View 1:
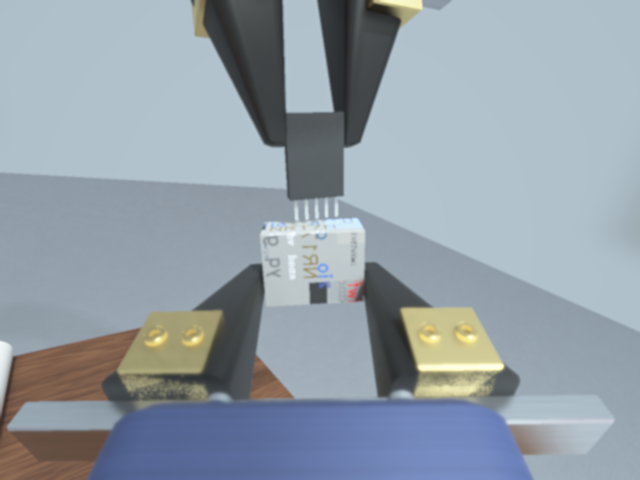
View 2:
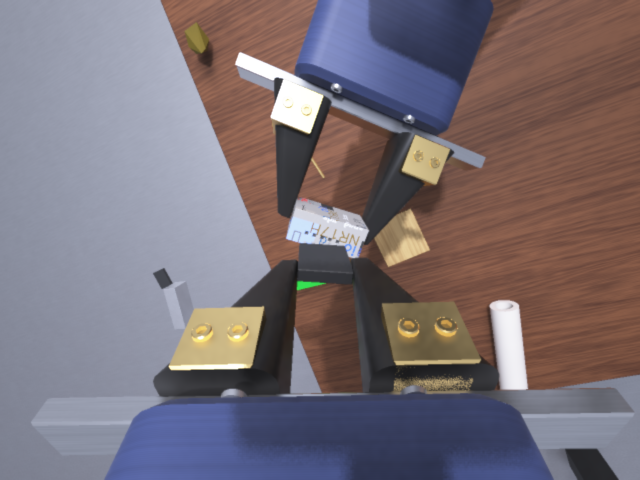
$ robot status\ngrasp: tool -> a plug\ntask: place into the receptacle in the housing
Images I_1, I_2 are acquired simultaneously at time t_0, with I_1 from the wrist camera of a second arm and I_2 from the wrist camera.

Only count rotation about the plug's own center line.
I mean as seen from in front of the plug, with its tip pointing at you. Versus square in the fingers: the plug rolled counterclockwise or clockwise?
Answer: Counterclockwise
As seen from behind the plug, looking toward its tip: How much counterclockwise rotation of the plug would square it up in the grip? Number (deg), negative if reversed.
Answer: 7
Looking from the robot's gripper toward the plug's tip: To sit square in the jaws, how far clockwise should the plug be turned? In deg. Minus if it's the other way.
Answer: -7
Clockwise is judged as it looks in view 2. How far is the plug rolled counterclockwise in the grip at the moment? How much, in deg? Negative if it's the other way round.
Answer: -7
